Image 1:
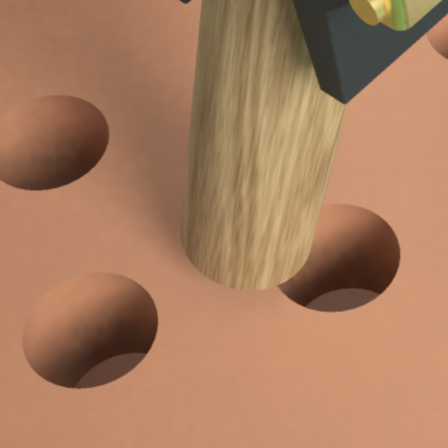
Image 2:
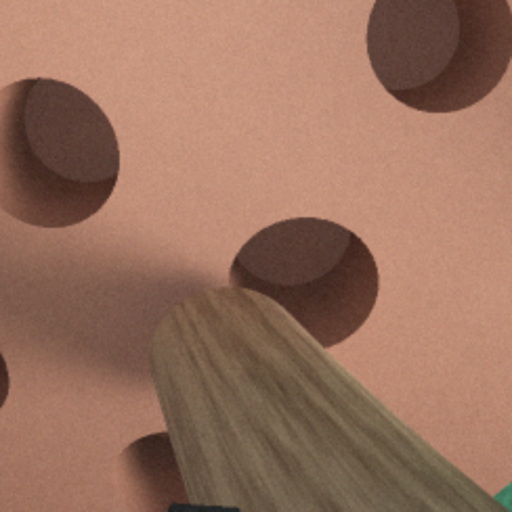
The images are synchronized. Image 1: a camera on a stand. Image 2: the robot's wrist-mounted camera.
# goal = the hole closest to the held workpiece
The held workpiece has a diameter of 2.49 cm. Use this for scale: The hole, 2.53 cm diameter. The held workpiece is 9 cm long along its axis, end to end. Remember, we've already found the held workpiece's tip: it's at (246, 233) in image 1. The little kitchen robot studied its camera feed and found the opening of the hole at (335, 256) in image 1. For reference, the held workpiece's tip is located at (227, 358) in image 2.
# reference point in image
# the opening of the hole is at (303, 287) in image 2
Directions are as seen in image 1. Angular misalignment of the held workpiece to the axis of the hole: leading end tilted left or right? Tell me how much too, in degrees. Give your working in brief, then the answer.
Leading end at (246, 233)
50 mm back along its center line: (276, 66)
If it were straight, that would be at (199, 51)
The difference has a component of 72.2 px right
At about 6.39 px/mm, that's 72.2 / 6.39 = 11.3 mm
Its back end leans asin(11.3 / 50) = 13° that way, so its leading end points left
So: Left, 13°

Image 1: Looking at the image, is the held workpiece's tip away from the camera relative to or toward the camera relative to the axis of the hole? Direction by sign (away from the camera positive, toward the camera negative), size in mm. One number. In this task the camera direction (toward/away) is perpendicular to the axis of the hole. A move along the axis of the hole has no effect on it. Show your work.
Image 1: leading end at (246, 233), hole at (335, 256)
Image 2: leading end at (227, 358), hole at (303, 287)
Let g be the gap along the axis, d the offset away from image 1's camera, and s the offset to the right in image 1
s ≈ -15.5 mm
In image 1 it looks 7.0 mm out along the axis: 0.57 g + 0.82 d + 0.04 s = 7.0
In image 2 it looks 9.1 mm out along the axis: 0.4 g - 0.66 d - 0.64 s = 9.1
Solving: g = 6.2 mm, d = 5.0 mm
So: 5.0

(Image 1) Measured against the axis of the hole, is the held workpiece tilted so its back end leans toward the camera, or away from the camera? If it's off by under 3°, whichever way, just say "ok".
Toward
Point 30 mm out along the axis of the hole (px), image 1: (319, 160)
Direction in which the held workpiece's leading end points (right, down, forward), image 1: [-0.23, 0.51, 0.83]
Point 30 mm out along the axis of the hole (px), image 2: (324, 373)
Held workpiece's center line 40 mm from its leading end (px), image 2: (297, 471)
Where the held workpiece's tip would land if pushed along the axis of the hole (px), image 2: (227, 341)
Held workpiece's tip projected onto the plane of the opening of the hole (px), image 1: (251, 251)

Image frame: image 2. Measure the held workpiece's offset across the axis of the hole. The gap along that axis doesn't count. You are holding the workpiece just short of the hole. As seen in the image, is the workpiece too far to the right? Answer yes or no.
No

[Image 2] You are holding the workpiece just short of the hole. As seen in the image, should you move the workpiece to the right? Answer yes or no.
Yes
